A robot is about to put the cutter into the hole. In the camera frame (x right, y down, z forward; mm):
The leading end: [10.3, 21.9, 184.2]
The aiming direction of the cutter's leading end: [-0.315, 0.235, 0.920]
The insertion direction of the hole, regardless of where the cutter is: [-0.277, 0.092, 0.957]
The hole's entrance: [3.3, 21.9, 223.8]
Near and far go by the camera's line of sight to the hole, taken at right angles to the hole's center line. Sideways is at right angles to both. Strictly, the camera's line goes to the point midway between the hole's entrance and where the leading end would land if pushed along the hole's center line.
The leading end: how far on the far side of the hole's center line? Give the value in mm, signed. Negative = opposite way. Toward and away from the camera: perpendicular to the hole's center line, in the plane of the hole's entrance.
-4.1

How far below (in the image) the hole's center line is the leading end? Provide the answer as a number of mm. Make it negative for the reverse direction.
4.0

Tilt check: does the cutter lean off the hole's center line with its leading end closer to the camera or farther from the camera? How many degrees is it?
Closer, 2.2°

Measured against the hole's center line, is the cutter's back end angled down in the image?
No
